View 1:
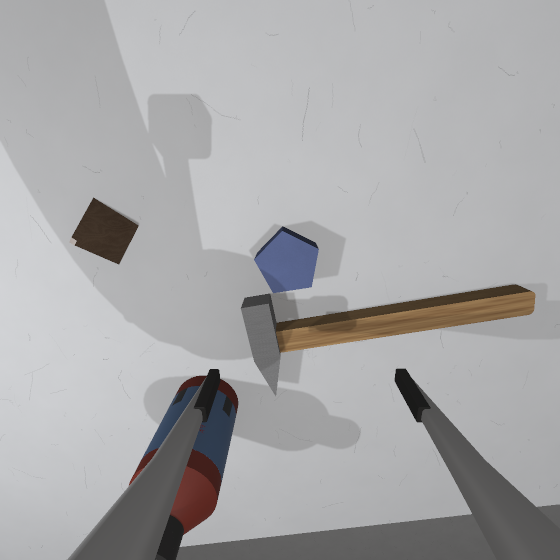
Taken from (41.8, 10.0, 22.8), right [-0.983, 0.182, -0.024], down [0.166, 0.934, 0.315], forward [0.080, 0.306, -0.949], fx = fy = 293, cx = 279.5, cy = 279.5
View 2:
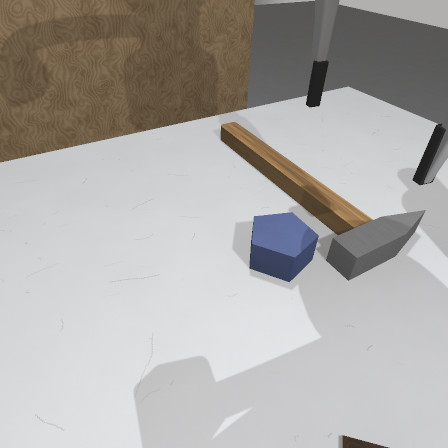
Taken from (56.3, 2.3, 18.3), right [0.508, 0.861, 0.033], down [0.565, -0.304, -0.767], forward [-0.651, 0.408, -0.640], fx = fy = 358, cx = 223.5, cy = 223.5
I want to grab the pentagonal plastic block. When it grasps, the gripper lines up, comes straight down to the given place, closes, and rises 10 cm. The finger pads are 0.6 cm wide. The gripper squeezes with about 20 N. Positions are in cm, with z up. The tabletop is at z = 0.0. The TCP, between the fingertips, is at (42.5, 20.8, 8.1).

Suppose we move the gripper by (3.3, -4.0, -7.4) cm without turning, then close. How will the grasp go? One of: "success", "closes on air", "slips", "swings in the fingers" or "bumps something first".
slips

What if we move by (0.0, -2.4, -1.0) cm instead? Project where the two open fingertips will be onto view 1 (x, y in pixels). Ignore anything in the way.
(214, 331) and (386, 330)

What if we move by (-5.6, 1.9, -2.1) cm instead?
(314, 368) and (470, 367)
